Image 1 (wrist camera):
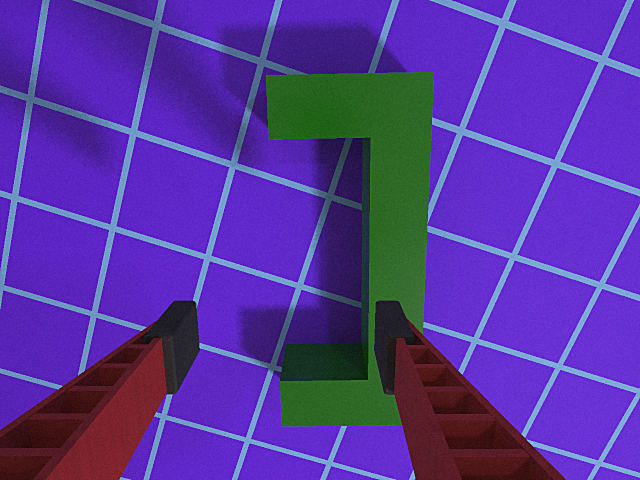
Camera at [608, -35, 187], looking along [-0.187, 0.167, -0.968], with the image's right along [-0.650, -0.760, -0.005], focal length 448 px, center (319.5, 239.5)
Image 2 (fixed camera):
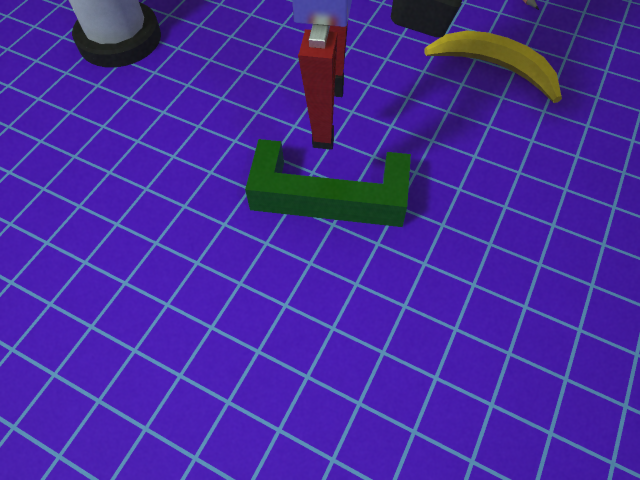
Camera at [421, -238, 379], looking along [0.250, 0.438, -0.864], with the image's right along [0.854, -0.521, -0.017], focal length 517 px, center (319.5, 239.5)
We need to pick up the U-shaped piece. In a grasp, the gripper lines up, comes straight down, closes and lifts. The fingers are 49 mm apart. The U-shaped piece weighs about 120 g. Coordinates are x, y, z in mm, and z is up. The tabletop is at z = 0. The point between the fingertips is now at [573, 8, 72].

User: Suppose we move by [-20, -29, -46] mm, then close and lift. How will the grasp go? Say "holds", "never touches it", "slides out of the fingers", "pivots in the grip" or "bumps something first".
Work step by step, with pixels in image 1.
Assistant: Open fingertips: [324, 264] and [455, 264]
Their height above the table: 26 mm
Way in: clear.
The fingers overlap it by 5 mm from their tips.
Width at the pads: 20 mm
Once gripped, the pads press on it head-on.
Weight: about 120 g
Center of mass: [367, 255], 10 mm horizontally from the middle of where it's gripped
The pads can hold that.
Answer: holds
